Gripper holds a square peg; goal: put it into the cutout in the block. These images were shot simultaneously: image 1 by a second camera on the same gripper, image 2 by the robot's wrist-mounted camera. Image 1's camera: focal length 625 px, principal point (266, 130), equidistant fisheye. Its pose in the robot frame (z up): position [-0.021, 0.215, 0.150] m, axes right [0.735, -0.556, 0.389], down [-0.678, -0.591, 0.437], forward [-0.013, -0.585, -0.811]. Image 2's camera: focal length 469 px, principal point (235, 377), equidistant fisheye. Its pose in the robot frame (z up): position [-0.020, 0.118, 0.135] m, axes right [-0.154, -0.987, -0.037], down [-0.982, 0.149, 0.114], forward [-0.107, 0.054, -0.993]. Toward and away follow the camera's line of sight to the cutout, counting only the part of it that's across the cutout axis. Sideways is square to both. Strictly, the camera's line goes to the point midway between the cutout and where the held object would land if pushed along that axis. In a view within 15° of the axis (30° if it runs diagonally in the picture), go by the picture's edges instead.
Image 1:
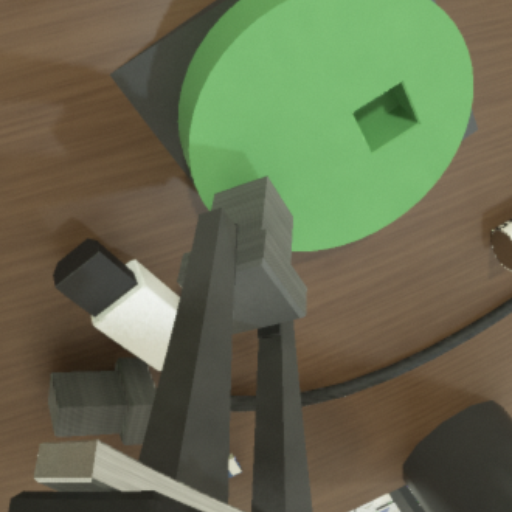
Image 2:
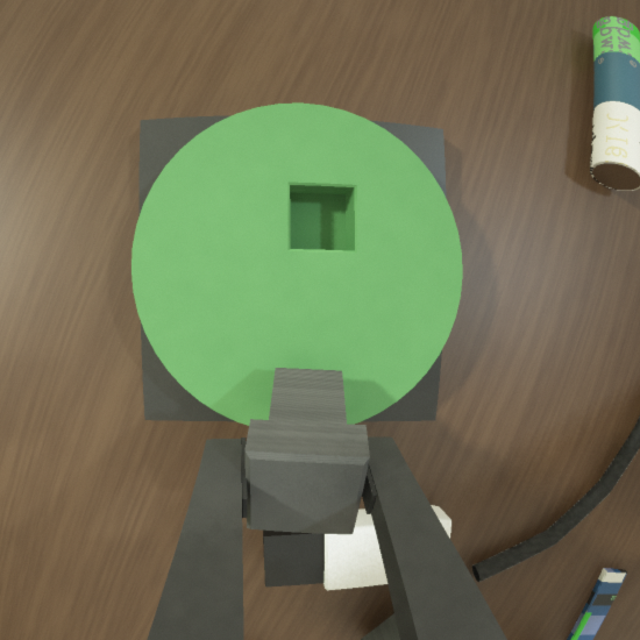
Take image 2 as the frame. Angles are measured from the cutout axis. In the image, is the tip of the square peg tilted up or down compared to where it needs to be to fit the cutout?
up

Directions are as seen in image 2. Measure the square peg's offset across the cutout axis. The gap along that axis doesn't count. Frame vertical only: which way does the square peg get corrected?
Toward the top

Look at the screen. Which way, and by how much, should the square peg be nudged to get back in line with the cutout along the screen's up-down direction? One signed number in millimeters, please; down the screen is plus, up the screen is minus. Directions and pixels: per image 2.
-43.6 mm

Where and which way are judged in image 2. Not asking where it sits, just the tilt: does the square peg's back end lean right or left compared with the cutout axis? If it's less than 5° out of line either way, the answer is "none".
Left

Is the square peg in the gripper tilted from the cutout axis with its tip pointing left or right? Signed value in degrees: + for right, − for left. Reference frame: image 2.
6.0
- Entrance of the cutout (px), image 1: (387, 119)
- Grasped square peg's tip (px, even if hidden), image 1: (254, 204)
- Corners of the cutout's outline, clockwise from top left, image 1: (352, 114), (402, 82), (419, 124), (372, 153)
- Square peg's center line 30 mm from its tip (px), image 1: (243, 289)
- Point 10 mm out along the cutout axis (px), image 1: (403, 137)
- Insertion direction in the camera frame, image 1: [-0.30, -0.50, 0.81]
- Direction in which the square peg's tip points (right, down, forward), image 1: [0.07, -0.58, 0.81]
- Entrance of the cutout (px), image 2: (323, 217)
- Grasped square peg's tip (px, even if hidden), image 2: (307, 395)
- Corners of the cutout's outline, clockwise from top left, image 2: (290, 184), (354, 187), (355, 250), (290, 248)
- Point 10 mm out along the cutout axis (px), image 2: (329, 212)
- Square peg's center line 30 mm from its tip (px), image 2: (304, 484)
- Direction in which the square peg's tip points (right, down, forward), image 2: [0.14, -0.55, 0.82]
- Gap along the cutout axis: 5.2 mm
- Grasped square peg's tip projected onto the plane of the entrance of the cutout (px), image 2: (304, 390)
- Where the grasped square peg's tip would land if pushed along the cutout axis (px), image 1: (248, 193)
